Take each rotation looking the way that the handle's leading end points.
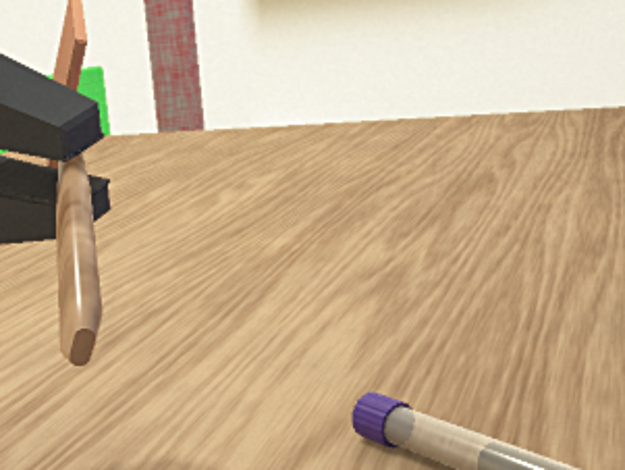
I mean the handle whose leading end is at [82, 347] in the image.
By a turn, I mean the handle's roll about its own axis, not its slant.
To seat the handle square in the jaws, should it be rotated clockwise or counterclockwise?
Clockwise
